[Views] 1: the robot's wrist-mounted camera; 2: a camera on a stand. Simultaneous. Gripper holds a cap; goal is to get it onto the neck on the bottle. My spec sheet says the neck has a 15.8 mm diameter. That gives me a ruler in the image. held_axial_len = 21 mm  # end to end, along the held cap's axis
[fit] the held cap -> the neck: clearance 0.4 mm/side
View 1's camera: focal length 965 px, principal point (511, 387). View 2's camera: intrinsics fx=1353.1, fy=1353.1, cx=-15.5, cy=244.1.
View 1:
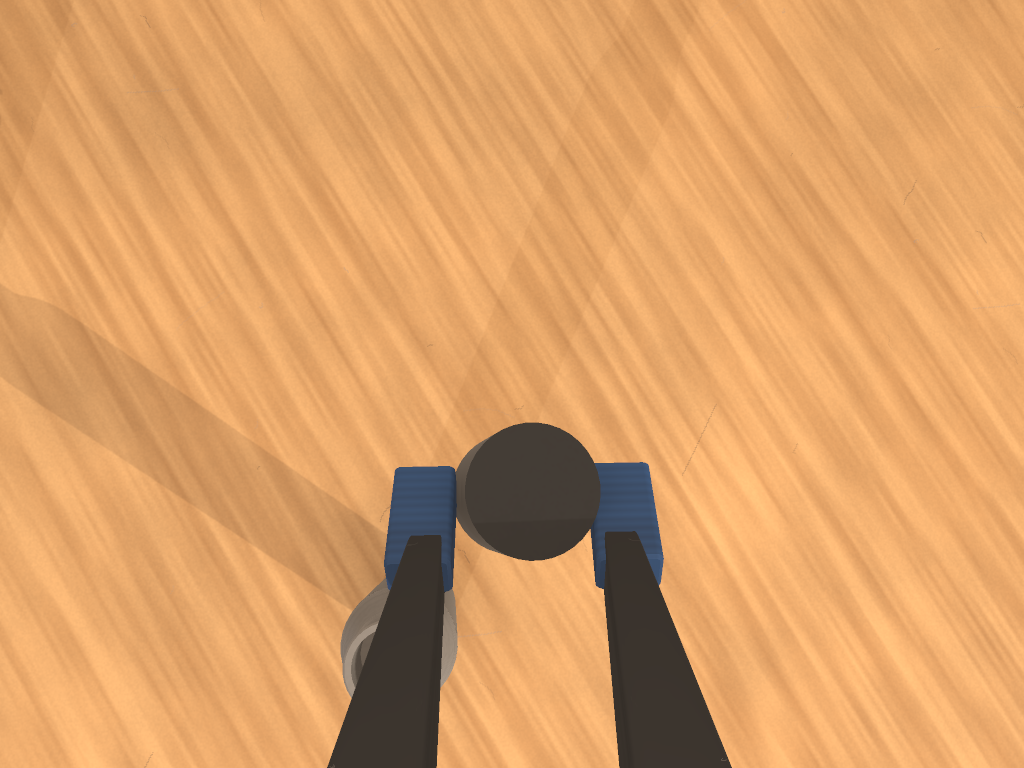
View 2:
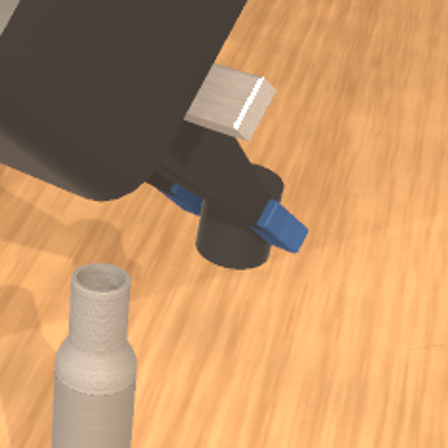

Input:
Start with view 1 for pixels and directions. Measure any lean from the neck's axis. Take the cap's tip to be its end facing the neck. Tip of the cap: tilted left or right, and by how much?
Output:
Left by 5°

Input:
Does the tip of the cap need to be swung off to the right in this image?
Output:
Yes.

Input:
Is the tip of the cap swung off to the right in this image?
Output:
No.

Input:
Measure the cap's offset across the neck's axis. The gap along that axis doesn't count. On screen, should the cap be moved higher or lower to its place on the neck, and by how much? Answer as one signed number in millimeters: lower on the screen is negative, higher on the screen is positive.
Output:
-28 mm

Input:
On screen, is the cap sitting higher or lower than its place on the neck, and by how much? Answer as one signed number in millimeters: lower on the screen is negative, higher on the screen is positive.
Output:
+28 mm

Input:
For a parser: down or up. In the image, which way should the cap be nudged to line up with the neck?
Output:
down

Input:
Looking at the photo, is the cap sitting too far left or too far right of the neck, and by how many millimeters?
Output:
Too far right, 19 mm

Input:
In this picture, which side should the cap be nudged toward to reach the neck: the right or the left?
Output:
It should be nudged toward the left.

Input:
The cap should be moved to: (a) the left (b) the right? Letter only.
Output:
a
